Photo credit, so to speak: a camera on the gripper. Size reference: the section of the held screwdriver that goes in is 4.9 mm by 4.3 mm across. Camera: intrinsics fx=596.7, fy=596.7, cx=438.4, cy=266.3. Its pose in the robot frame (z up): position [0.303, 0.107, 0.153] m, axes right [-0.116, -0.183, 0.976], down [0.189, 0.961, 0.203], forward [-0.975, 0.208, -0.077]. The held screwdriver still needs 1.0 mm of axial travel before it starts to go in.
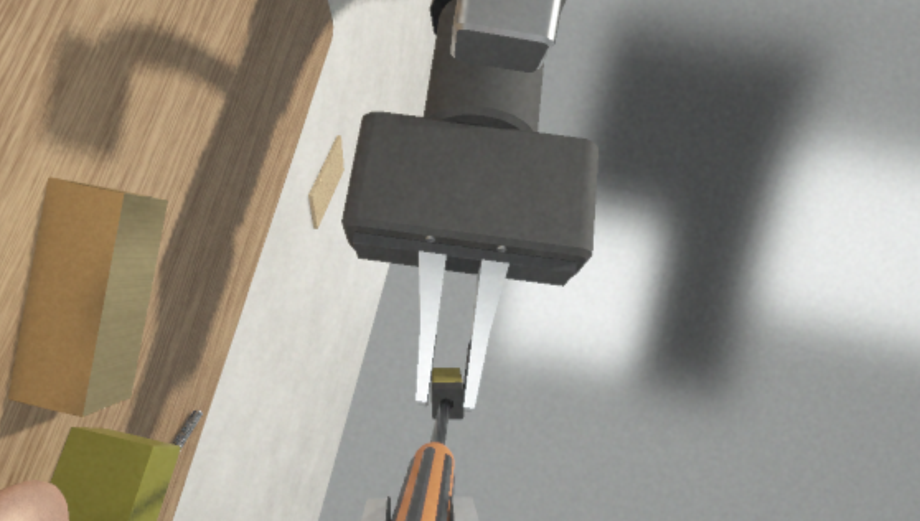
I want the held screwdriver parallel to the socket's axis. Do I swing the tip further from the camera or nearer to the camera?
nearer

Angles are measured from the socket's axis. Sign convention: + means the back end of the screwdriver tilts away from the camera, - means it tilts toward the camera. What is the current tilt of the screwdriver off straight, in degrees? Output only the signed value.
-14

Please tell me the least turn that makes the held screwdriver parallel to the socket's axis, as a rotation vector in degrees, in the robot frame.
[-2, -7, 12]

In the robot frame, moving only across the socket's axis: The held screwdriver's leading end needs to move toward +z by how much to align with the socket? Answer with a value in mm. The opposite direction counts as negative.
1.3

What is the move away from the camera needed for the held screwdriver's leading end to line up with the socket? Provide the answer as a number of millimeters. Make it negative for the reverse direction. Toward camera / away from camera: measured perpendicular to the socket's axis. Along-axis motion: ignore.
0.9

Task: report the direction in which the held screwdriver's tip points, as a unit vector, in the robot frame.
[-0.98, 0.21, -0.02]

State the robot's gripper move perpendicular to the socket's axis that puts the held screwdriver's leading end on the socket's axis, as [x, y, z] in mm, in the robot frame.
[-0.2, 0.6, 1.3]

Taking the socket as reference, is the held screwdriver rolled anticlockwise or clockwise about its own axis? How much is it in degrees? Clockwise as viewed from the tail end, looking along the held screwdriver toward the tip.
Can't tell exactly from this view: probably between 28 deg clockwise and 9 deg anticlockwise. I'd look again from closer, or from another side.

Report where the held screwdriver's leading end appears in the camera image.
(445, 403)

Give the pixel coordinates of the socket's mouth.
(448, 404)

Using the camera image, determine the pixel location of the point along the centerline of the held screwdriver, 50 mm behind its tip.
(439, 434)

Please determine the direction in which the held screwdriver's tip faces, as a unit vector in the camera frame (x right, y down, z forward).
[0.05, 0.01, 1.00]

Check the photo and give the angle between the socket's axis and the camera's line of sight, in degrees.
26 deg

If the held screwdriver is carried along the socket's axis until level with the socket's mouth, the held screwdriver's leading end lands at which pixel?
(445, 402)

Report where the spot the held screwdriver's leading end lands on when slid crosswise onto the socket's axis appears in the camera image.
(448, 405)

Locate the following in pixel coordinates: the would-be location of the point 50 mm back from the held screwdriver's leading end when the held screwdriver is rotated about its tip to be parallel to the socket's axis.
(451, 466)

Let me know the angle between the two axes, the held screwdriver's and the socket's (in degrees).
14 deg
